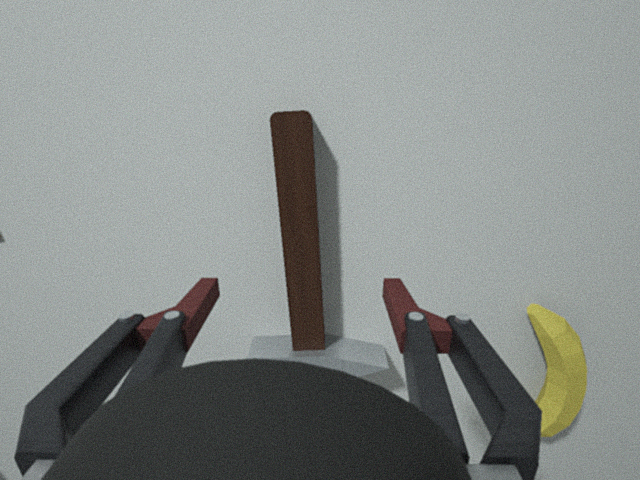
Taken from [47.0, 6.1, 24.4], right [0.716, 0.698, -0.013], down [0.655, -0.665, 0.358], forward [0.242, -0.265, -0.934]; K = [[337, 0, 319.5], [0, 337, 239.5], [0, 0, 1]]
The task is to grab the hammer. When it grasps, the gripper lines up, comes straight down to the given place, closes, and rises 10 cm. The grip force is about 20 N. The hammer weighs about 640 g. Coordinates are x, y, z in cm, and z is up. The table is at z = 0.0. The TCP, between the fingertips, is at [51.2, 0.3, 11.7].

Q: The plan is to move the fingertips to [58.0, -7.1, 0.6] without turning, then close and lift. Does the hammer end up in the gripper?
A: Yes

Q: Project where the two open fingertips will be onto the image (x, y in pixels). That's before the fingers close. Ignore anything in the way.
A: [266, 328] and [350, 329]

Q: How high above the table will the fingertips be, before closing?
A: 0.6 cm
